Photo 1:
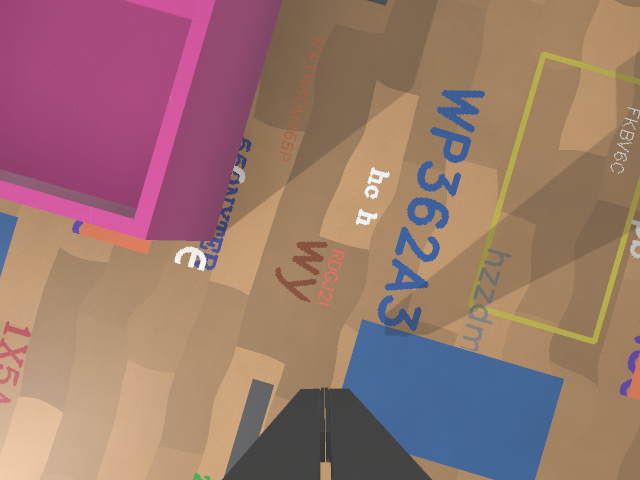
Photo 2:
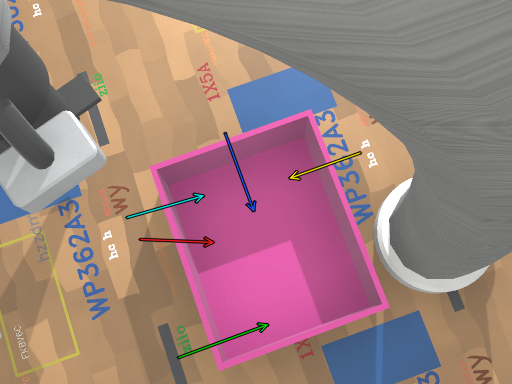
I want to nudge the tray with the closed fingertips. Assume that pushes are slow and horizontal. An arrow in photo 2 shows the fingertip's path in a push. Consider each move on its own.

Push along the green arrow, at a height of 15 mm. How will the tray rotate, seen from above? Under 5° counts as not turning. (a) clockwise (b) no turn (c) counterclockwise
c

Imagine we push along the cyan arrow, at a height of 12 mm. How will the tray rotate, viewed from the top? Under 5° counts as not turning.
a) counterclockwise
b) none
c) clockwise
c
